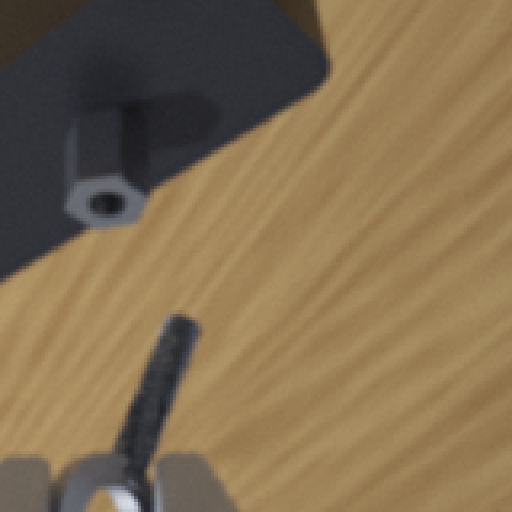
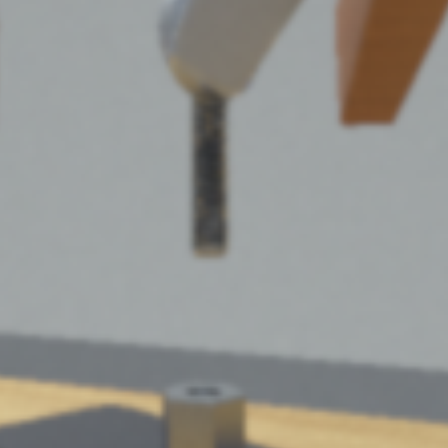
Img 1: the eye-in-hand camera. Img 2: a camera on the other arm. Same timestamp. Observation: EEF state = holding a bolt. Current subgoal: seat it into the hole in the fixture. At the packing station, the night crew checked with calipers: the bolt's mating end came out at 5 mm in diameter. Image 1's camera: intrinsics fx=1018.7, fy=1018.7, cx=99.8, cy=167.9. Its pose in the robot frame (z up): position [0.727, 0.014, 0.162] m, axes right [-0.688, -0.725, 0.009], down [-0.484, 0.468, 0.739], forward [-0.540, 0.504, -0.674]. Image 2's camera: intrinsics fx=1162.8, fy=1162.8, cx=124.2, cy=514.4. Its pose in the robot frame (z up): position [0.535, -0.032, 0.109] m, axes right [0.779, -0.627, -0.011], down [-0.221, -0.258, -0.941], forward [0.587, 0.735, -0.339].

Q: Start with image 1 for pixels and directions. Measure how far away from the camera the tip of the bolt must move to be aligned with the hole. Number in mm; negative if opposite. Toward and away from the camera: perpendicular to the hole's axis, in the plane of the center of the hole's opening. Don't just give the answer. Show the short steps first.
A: Image 1: leading end at x=183, y=323, hole at x=107, y=205
Image 2: leading end at x=210, y=254, hole at x=203, y=391
Let g be the gap along the axis, d the offset away from image 1's camera, and s the offset to the right in image 1
s ≈ 9.4 mm
In image 1 it looks 15.3 mm out along the axis: 0.76 g + 0.65 d - 0.03 s = 15.3
In image 2 it looks 0.6 mm across the axis (right is positive): -1.0 d + 0.05 s = 0.6
Solving: g = 20.6 mm, d = -0.1 mm
Answer: 0.1
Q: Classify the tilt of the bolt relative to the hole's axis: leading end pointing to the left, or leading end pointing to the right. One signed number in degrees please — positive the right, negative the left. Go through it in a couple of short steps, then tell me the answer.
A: Leading end at x=183, y=323
20 mm back along its center line: x=129, y=461
If it were straight, that would be at x=194, y=471
The difference has a component of 65.0 px to the left
At about 8.73 px/mm, that's 65.0 / 8.73 = 7.4 mm
Its back end leans asin(7.4 / 20) = 22° that way, so its leading end points to the right
Answer: 22
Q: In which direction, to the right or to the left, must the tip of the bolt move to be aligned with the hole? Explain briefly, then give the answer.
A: Leading end at x=183, y=323, hole at x=107, y=205
Gap along the axis ≈ 20.5 mm
Pushed straight in, it lands at x=174, y=201
Its miss has a component of 66.7 px to the right
Scale that way ≈ 7.09 px/mm
Offset = 66.7 / 7.09 = 9.4 mm
Answer: Left
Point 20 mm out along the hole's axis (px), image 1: x=110, y=324
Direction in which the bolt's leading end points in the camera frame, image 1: [0.36, -0.70, 0.61]
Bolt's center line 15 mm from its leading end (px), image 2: x=209, y=139
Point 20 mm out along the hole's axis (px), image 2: x=205, y=249
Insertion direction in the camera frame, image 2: [0.01, 0.94, 0.34]
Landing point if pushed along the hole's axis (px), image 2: x=207, y=407
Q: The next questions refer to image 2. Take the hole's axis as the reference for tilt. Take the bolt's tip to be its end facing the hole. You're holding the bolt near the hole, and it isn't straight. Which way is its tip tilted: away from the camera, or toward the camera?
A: toward
